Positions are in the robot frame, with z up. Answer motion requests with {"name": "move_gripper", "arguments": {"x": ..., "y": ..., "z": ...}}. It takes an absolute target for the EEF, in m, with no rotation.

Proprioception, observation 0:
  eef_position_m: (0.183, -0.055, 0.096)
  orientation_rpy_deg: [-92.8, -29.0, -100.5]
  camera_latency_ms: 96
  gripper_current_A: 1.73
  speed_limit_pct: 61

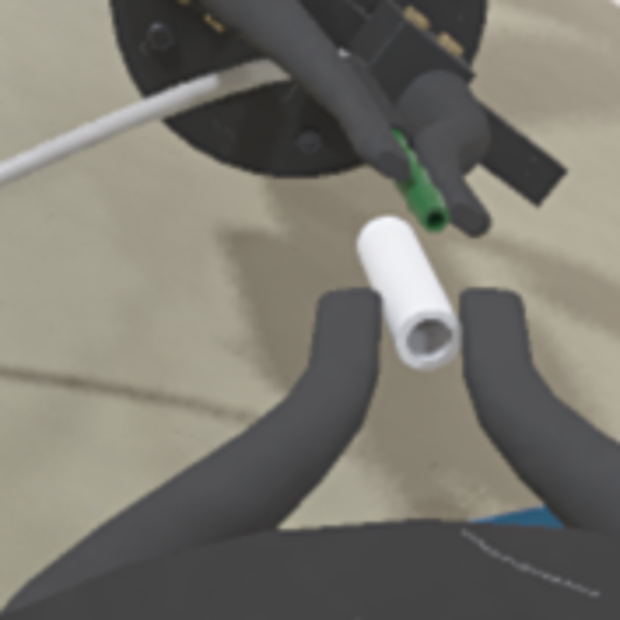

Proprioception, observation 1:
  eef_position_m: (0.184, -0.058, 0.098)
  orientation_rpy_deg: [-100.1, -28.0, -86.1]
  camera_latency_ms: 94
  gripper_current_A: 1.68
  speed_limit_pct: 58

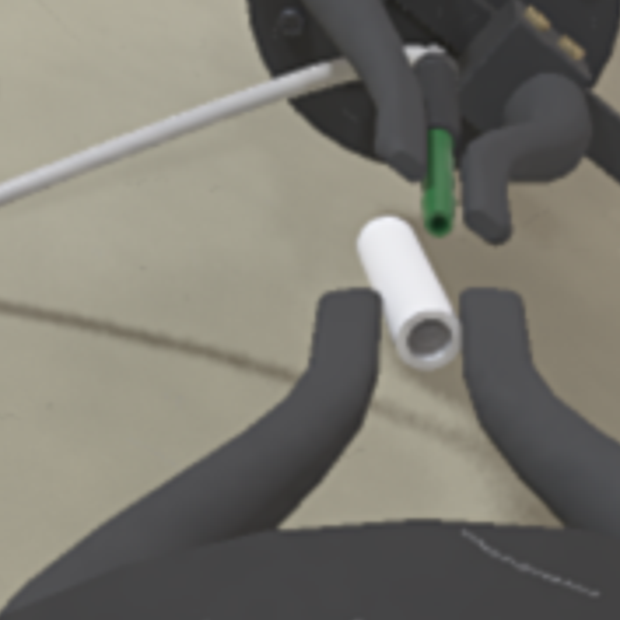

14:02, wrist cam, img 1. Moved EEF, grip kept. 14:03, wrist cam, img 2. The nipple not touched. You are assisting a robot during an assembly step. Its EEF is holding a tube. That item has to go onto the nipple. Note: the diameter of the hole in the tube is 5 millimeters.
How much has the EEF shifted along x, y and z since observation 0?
(0.001, -0.003, 0.002)
